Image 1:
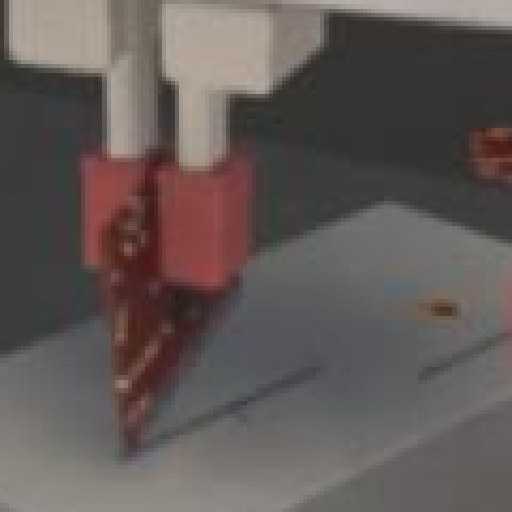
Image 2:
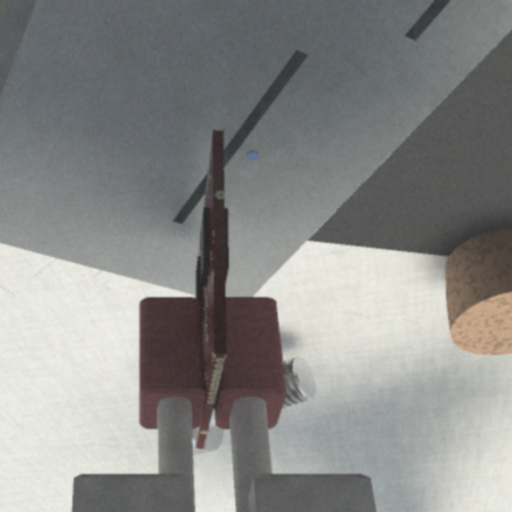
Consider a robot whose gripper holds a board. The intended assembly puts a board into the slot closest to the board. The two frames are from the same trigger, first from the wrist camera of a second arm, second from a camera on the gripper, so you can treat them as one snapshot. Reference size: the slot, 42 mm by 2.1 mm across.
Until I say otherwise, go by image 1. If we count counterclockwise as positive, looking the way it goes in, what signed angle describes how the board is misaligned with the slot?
24°

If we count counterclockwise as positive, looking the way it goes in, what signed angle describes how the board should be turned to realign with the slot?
-24°

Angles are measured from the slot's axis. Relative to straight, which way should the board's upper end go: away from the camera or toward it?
Its upper end should go away from the camera.

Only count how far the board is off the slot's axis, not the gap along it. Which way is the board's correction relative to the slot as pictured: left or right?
Right

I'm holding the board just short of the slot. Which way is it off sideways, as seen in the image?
Left.

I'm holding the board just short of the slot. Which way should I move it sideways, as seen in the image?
Right.

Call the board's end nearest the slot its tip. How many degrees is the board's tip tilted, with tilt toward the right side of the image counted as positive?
5°

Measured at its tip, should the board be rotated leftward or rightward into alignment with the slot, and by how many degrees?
Leftward, 5°

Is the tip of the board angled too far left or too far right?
Too far right

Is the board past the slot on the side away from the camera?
No

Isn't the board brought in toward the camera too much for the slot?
Yes

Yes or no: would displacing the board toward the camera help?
No
